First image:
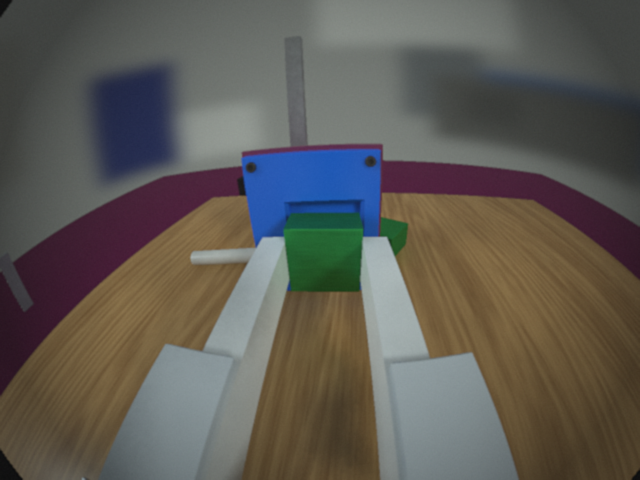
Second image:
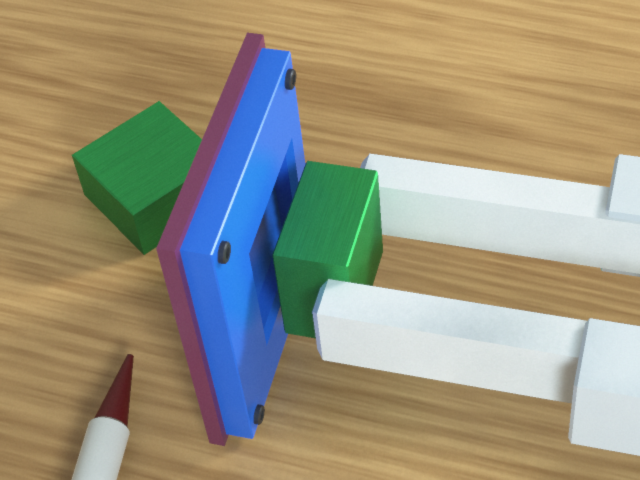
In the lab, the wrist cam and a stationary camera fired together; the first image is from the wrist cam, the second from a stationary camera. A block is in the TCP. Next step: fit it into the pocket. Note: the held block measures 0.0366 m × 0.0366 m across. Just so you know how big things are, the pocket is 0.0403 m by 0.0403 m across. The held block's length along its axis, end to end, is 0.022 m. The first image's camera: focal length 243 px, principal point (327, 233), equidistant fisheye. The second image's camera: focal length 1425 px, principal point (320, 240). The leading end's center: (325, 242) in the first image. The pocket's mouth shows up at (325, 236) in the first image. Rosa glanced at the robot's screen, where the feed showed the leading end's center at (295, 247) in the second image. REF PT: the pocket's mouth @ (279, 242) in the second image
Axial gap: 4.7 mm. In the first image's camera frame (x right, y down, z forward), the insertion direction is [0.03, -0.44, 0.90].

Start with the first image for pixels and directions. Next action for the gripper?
It's lined up and straight, so guide it straight in.

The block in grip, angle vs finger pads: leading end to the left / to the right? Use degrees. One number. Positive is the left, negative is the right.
0.0

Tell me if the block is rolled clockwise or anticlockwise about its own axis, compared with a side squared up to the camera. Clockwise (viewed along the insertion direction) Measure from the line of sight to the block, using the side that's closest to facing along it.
anticlockwise
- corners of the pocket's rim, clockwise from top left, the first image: (287, 205), (361, 202), (359, 265), (295, 266)
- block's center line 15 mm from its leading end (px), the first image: (324, 256)
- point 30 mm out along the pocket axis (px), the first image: (323, 265)
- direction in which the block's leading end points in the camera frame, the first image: [0.03, -0.44, 0.90]
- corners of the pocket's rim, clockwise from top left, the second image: (290, 146), (303, 233), (267, 336), (251, 252)
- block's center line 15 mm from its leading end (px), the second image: (344, 255)
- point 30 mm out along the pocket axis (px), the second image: (378, 258)
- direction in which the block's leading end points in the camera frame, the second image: [-0.96, -0.15, 0.22]
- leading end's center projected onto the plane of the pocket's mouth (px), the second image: (279, 244)
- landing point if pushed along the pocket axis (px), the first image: (326, 238)
